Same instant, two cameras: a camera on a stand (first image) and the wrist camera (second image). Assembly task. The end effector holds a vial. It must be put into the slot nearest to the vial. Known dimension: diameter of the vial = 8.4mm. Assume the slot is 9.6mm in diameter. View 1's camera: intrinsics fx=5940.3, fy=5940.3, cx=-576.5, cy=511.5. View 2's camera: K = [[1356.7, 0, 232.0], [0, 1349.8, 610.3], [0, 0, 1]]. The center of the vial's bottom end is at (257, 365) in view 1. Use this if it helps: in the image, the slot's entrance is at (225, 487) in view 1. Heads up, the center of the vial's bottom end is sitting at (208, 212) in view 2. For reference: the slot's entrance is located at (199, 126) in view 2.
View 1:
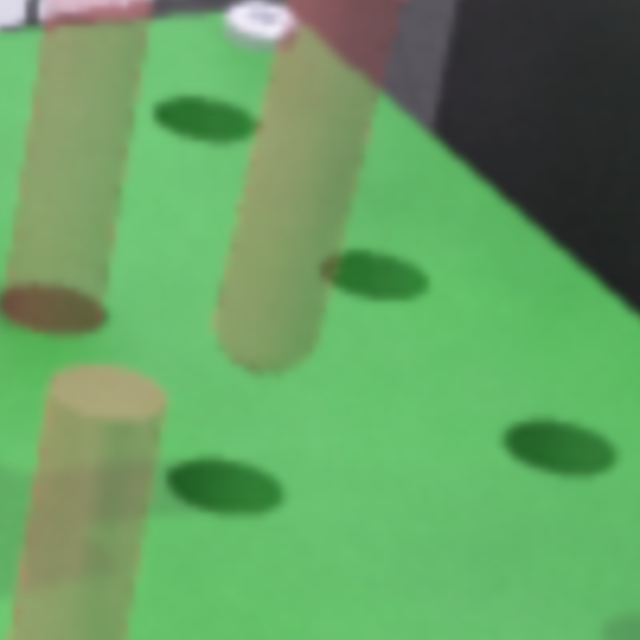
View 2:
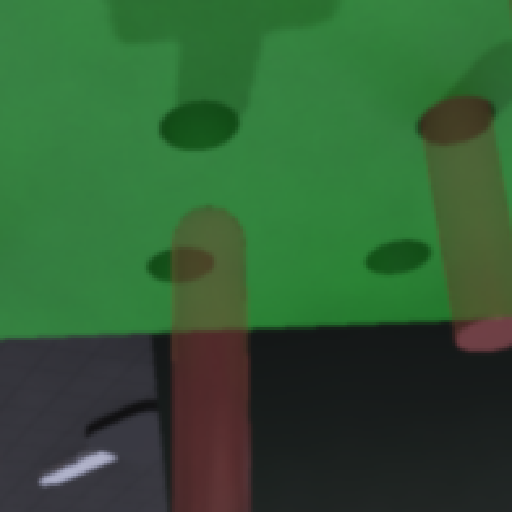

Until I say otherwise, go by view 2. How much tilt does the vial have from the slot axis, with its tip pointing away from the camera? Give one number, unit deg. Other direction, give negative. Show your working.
Tip at (208, 212)
30 mm back along its center line: (211, 449)
If it were straight, that would be at (235, 449)
The difference has a component of 1.6 px towards the camera
At about 3.49 px/mm, that's 1.6 / 3.49 = 0.5 mm
Its back end leans asin(0.5 / 30) = 1° that way, so its tip points away from the camera
Answer: 1
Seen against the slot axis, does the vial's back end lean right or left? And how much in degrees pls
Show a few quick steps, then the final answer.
Tip at (208, 212)
30 mm back along its center line: (211, 449)
If it were straight, that would be at (235, 449)
The difference has a component of 24.0 px left
At about 9.09 px/mm, that's 24.0 / 9.09 = 2.6 mm
Its back end leans asin(2.6 / 30) = 5° that way, so its tip points right
Answer: 5° left
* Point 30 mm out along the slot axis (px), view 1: (285, 150)
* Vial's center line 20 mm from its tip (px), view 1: (308, 149)
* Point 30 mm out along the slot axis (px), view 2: (225, 356)
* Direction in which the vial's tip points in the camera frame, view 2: [-0.01, -0.96, 0.28]
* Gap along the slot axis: 10.9 mm
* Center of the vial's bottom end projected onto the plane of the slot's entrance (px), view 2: (199, 132)
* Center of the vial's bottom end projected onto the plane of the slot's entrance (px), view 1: (236, 484)
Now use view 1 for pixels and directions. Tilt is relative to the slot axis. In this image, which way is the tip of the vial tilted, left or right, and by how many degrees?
Left, 3 degrees
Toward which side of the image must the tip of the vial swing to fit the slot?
Right
